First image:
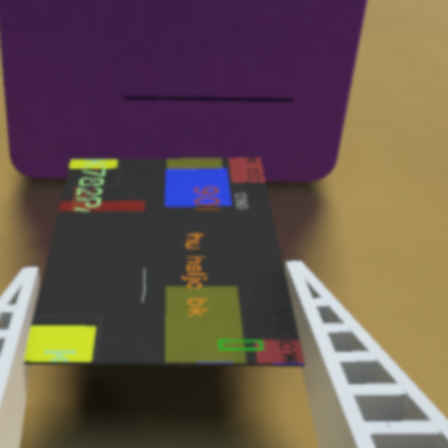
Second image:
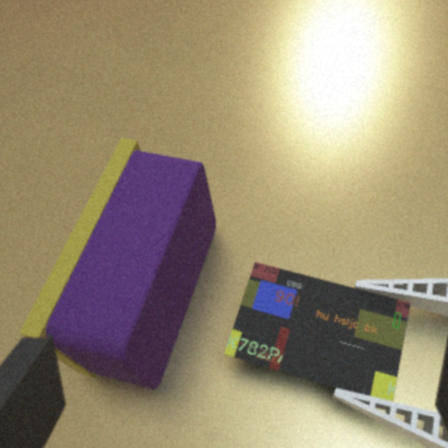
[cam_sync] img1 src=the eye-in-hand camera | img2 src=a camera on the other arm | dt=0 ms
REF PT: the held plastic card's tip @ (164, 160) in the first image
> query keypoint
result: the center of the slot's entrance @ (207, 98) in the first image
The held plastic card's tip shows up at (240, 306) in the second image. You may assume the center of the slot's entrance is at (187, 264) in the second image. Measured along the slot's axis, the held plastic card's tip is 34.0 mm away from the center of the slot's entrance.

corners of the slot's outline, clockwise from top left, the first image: (125, 95), (290, 97), (289, 102), (125, 100)
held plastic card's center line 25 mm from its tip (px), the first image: (164, 203)
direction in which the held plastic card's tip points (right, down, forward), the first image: [0.06, -0.57, 0.82]
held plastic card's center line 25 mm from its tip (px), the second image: (285, 318)
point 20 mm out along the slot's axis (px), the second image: (222, 272)
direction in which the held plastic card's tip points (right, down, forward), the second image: [-0.95, -0.25, 0.18]
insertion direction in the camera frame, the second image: [-0.96, -0.21, 0.17]
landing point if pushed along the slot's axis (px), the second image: (180, 291)
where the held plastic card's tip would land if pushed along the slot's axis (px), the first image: (161, 113)
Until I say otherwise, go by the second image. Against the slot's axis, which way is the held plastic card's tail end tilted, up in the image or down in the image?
down
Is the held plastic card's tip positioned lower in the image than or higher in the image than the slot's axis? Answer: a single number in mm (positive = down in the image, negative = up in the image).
15.4
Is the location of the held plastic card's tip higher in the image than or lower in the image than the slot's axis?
lower
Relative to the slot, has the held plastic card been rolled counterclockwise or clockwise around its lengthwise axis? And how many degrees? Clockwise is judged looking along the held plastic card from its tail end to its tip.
2.8° counterclockwise
